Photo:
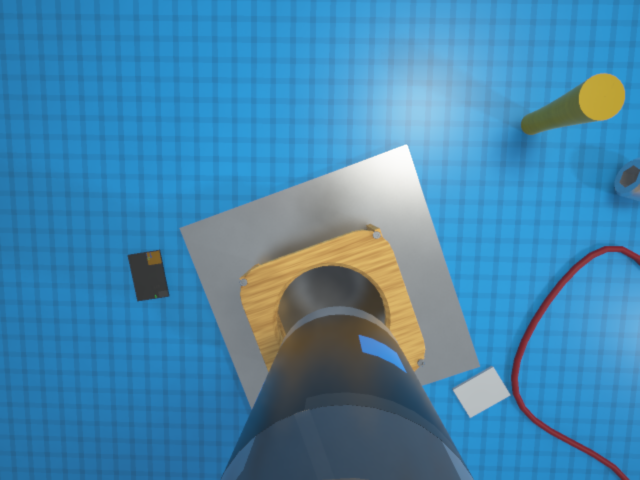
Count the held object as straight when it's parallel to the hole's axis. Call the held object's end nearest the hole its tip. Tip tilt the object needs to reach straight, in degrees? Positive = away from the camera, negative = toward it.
-4°

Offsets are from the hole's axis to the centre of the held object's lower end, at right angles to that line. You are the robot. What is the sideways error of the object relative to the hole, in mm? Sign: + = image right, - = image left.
+2.7 mm

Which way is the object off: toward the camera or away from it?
Away from the camera, 13.0 mm.
